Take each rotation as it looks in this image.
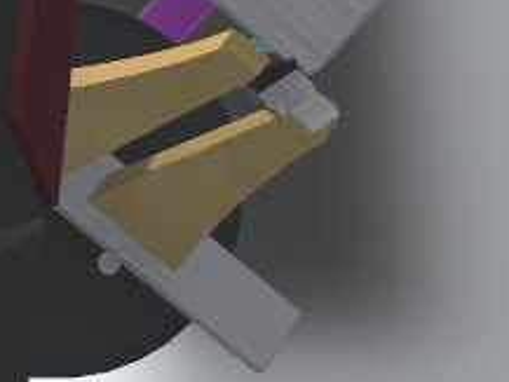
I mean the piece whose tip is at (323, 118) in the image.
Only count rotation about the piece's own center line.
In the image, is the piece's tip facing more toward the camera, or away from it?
toward

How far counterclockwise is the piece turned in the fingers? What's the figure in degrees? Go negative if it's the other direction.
-17
